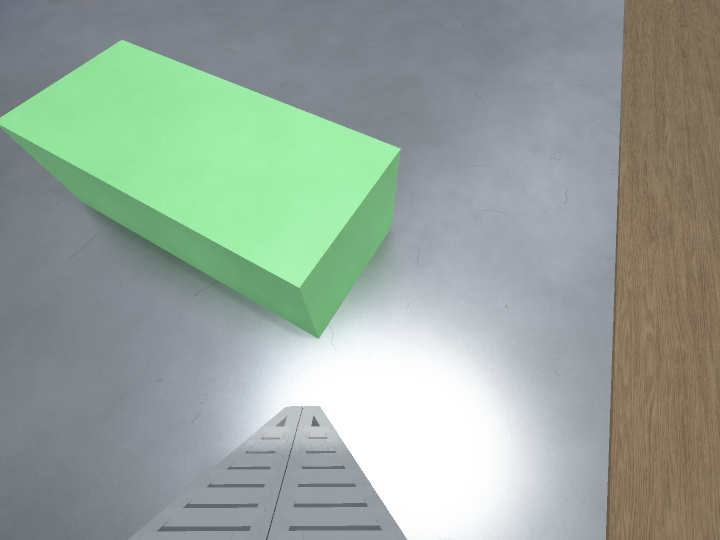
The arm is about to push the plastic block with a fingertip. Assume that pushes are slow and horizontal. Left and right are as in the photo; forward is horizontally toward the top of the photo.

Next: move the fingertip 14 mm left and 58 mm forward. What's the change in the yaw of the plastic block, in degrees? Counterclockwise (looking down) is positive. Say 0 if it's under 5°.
11
